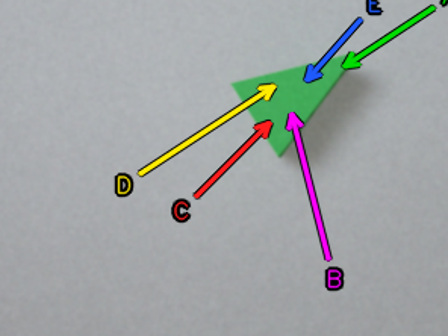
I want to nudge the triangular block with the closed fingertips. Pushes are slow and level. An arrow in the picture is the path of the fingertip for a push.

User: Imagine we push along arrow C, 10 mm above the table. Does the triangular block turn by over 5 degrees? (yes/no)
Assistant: no
